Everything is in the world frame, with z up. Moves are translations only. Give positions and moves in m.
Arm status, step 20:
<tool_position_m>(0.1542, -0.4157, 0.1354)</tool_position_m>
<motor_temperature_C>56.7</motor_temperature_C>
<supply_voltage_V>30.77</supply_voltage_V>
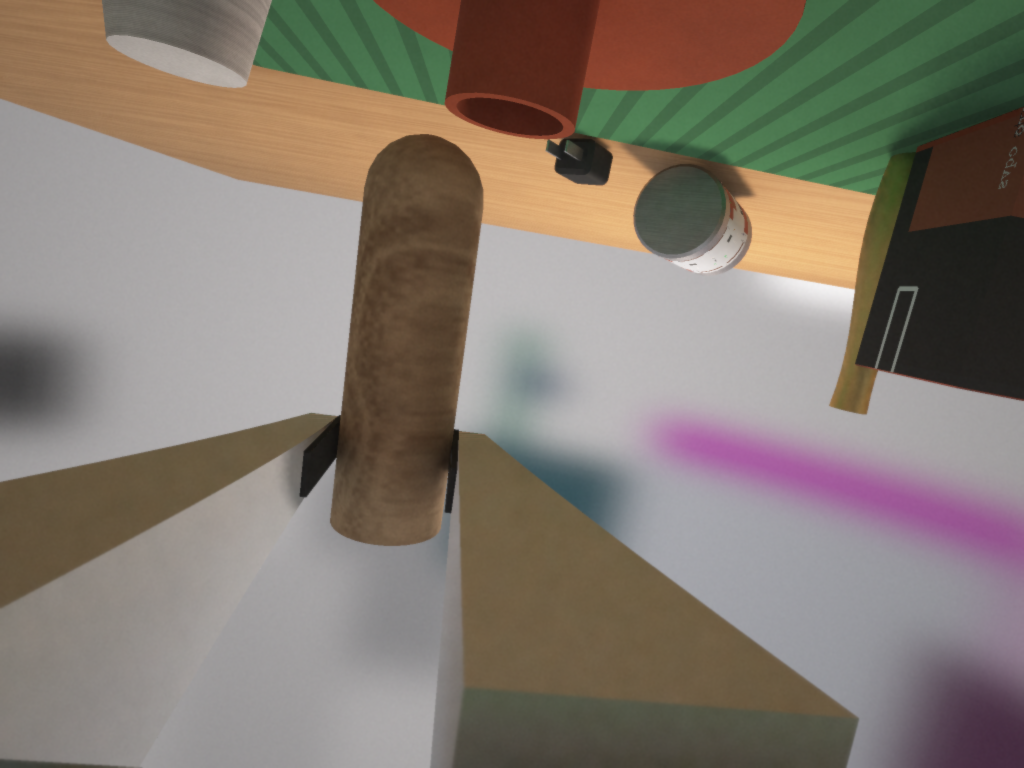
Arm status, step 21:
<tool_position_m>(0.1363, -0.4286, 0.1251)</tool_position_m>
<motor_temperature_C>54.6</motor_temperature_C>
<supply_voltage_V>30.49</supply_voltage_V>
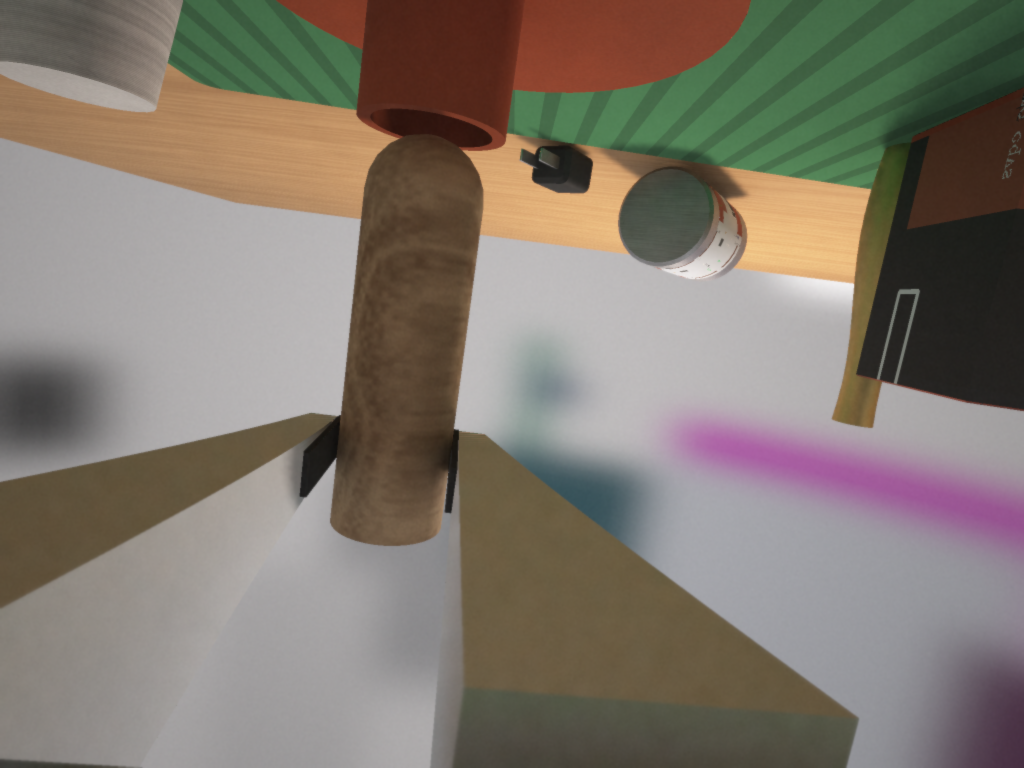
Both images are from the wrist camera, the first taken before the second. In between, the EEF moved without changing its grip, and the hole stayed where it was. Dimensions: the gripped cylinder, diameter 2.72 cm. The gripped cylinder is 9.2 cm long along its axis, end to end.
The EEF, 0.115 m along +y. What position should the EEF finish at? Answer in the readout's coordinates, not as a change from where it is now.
(0.1363, -0.3136, 0.1251)
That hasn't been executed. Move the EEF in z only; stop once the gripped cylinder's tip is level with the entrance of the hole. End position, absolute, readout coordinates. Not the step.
(0.1363, -0.4286, 0.1234)
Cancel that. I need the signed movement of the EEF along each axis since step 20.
(-0.0179, -0.0129, -0.0103)
